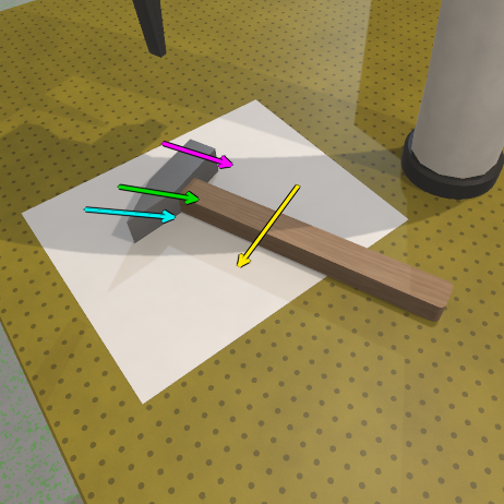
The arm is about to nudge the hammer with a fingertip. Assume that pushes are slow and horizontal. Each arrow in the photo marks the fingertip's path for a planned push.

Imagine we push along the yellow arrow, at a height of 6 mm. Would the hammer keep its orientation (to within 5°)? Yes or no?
No
